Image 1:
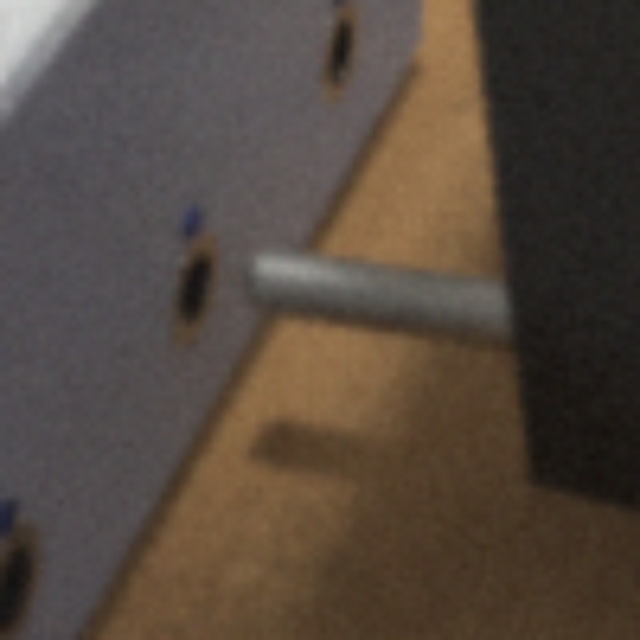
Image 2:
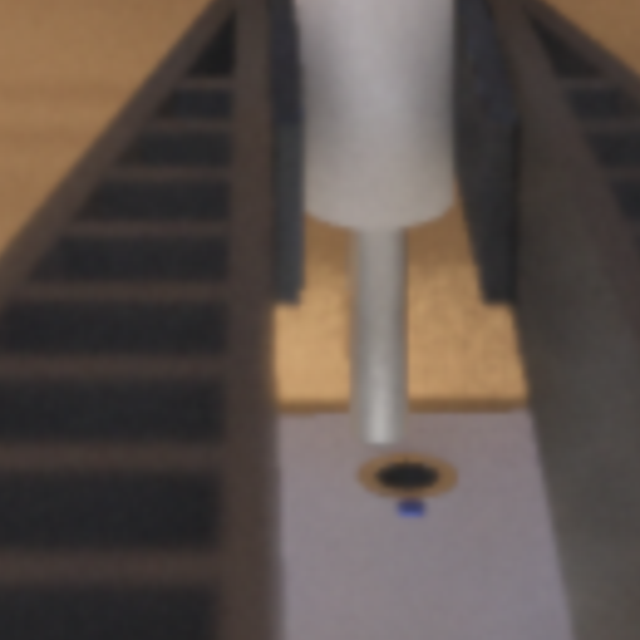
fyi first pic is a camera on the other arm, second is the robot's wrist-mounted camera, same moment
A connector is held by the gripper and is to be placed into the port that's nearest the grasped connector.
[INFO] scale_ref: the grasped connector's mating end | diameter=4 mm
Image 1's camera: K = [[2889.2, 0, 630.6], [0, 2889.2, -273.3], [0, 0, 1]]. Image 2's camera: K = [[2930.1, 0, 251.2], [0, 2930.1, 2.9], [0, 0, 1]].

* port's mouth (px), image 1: [195, 288]
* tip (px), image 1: [254, 279]
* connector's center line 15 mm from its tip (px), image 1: [495, 315]
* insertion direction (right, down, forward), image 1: [-0.96, -0.15, 0.23]
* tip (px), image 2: [380, 437]
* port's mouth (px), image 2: [407, 476]
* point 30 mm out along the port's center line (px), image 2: [409, 62]
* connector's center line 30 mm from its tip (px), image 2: [374, 27]
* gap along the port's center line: 3.0 mm
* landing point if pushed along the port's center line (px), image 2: [379, 476]
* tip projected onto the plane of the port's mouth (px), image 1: [207, 269]

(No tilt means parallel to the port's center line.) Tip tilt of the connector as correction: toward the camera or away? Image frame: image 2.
As correction, the tip should be tilted 3° toward the camera.
